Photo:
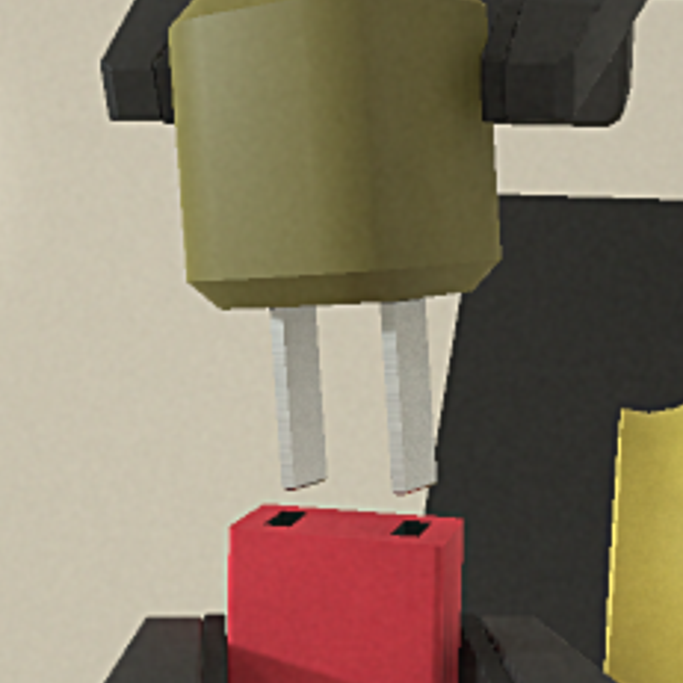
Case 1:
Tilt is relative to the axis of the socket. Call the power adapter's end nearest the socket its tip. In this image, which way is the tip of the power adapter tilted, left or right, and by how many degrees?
Right, 5 degrees

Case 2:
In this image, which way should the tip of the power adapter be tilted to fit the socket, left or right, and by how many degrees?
Left, 5 degrees

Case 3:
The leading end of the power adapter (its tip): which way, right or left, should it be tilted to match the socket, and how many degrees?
Left, 5°

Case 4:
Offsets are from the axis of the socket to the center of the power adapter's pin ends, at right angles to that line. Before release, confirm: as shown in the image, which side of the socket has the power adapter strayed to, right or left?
Right

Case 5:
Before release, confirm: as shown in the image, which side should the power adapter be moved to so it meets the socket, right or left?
Left
